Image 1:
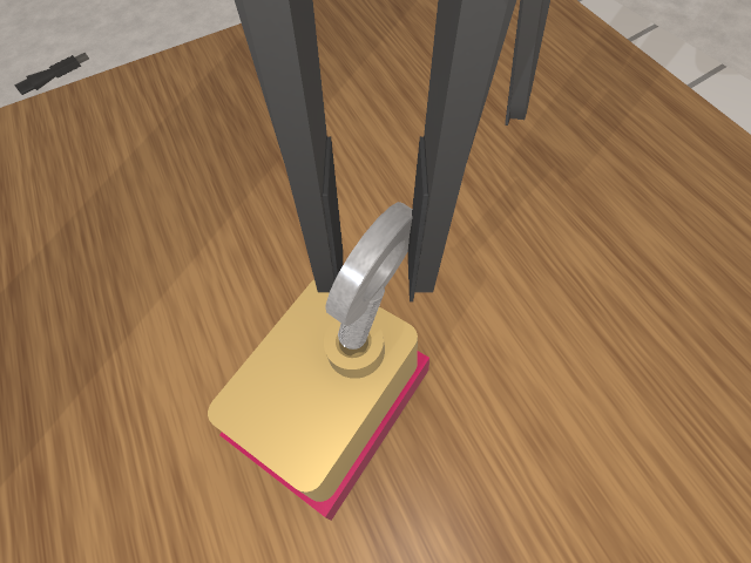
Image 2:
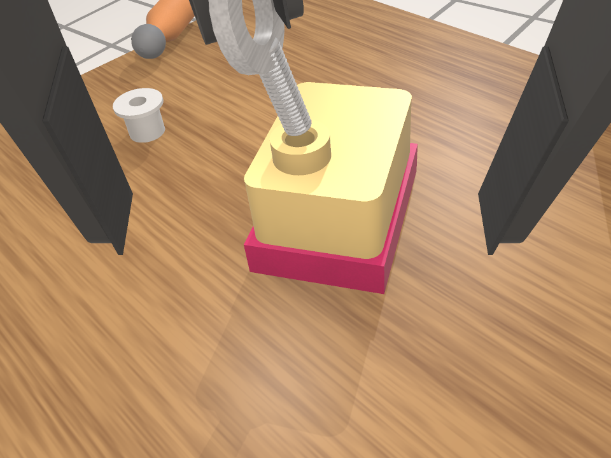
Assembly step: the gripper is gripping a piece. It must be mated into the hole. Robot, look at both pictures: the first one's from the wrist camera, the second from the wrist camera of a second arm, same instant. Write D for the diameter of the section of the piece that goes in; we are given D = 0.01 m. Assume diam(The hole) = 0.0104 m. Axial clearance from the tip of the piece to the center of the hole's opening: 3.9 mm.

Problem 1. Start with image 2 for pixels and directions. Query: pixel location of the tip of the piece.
(298, 126)

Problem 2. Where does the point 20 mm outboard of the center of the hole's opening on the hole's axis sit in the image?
(293, 85)

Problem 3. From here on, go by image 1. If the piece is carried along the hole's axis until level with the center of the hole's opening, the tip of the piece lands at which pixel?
(353, 341)

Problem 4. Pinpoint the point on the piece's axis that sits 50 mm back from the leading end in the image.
(378, 255)

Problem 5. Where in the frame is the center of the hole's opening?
(353, 340)

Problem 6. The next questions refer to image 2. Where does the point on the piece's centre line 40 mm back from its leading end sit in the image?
(256, 27)

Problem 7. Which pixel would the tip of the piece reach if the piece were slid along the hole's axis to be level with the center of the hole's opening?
(299, 136)

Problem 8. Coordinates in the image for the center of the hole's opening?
(299, 136)

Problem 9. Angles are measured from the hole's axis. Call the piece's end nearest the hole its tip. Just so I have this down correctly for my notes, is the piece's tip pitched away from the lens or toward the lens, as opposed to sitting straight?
Away

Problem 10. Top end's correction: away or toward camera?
away

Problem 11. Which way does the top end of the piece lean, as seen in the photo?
Left

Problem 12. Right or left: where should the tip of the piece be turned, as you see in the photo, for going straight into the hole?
left

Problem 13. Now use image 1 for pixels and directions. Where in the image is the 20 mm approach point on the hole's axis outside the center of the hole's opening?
(346, 315)

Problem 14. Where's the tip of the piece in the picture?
(352, 336)

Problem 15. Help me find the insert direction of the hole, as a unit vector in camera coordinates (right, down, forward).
[0.07, 0.50, 0.86]

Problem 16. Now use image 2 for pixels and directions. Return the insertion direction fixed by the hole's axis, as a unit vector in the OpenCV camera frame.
[0.09, 0.72, 0.69]
